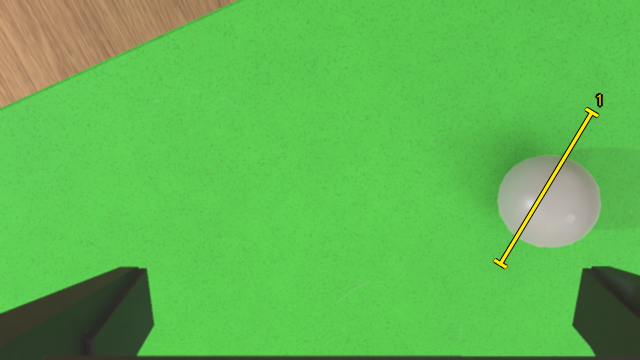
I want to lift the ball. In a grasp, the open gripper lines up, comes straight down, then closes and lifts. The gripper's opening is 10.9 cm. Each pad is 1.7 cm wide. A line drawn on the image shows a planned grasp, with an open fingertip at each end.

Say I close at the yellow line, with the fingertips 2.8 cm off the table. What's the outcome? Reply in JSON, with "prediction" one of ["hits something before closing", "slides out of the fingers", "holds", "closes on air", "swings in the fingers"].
{"prediction": "holds"}

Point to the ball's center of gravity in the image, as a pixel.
(547, 200)
